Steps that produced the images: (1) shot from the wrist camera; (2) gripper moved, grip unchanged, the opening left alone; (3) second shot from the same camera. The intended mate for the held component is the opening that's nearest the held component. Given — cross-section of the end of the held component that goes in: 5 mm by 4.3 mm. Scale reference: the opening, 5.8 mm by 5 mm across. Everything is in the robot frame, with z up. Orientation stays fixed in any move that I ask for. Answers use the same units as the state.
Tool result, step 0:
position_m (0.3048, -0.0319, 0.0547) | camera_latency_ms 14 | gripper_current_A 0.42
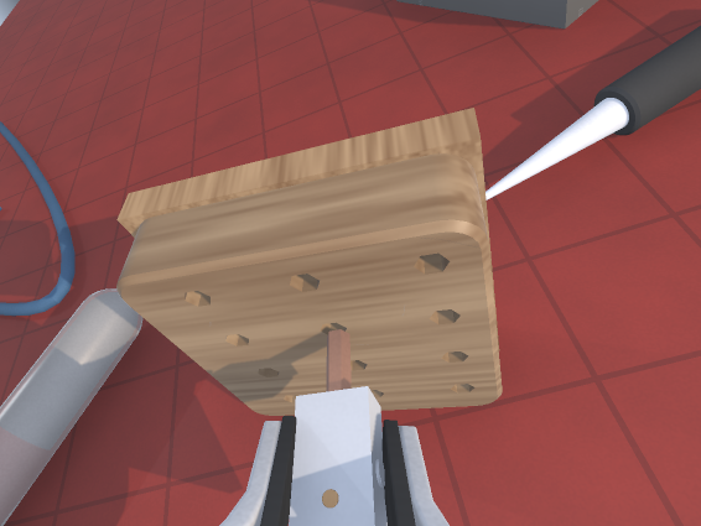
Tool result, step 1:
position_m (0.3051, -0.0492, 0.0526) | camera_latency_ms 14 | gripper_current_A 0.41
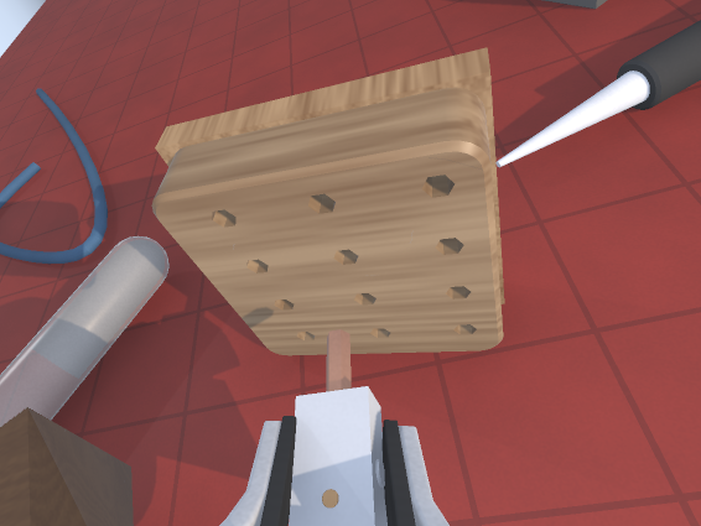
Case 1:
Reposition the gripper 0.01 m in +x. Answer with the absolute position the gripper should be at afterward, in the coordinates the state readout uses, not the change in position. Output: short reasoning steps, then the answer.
Now at (0.3051, -0.0492, 0.0526)
Move by (0.0100, 0.0000, 0.0000)
x: 0.3051 + 0.0100 = 0.3151
y: -0.0492 + 0.0000 = -0.0492
z: 0.0526 + 0.0000 = 0.0526
Answer: (0.3151, -0.0492, 0.0526)
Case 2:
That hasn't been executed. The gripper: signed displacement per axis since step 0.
(0.0003, -0.0173, -0.0021)
